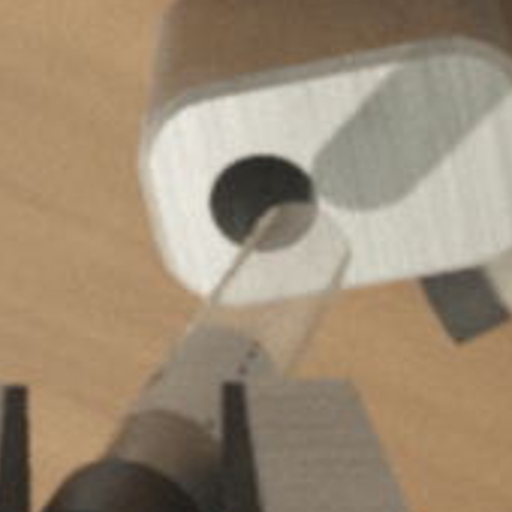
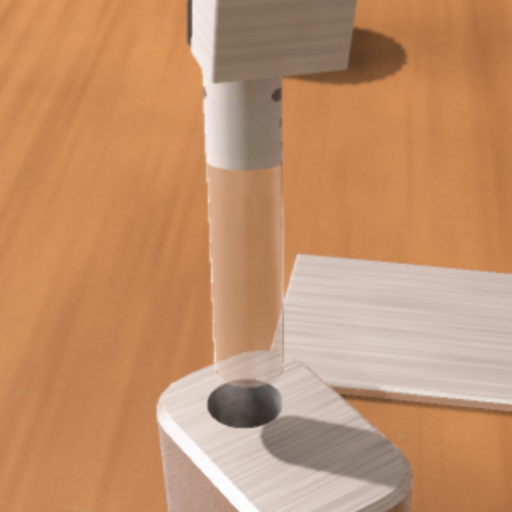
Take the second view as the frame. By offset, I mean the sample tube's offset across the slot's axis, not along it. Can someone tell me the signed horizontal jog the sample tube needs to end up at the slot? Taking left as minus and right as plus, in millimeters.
-0.8 mm
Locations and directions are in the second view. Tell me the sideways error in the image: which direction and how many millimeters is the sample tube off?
Right, 0.8 mm
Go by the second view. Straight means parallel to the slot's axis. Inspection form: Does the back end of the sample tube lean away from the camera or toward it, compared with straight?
The back end leans 15° away from the camera.
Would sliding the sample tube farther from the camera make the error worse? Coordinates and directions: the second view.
No
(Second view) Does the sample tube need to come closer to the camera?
No.
